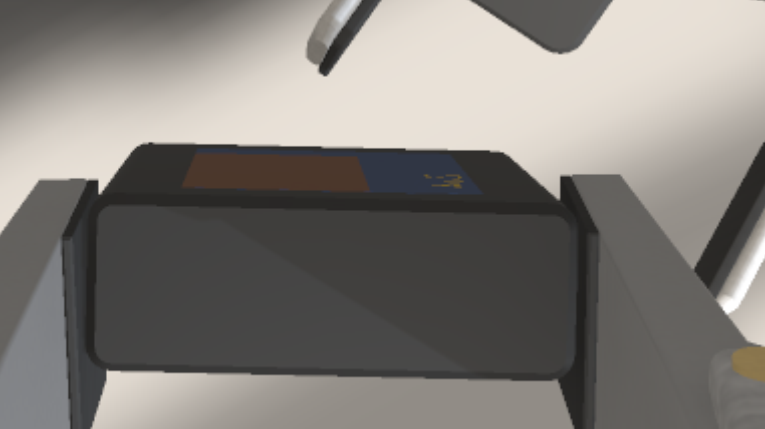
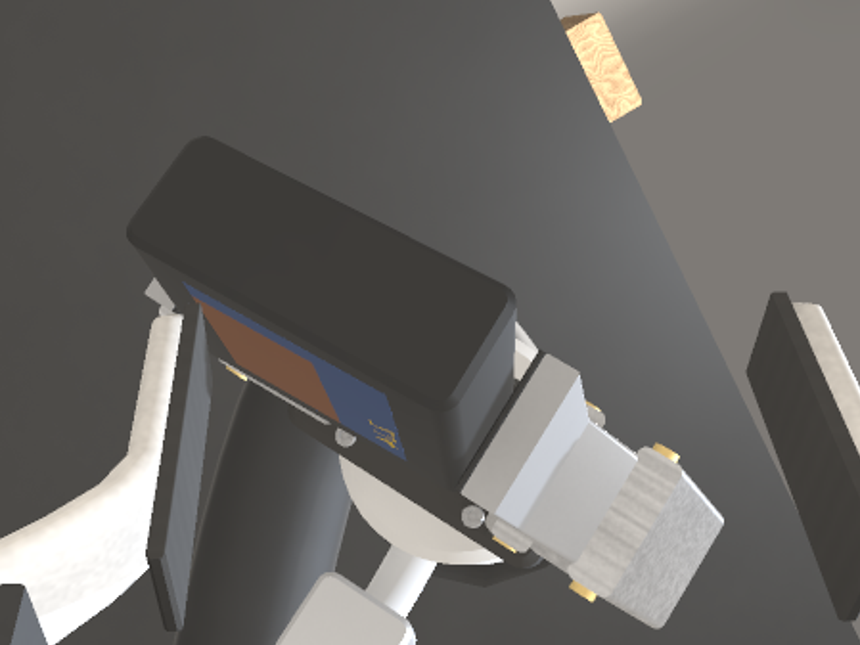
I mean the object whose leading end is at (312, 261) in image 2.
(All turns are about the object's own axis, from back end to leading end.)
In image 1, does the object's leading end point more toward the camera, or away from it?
away

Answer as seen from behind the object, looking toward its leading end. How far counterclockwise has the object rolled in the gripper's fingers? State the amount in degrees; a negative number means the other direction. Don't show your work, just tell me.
-2.1

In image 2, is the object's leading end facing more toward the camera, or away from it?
toward
